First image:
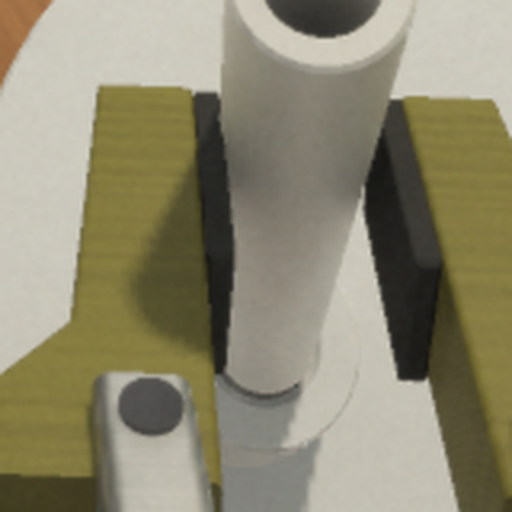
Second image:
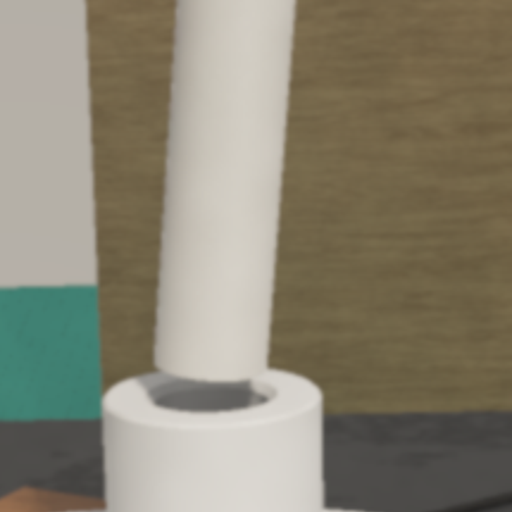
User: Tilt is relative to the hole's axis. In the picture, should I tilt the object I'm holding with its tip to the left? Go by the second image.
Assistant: No
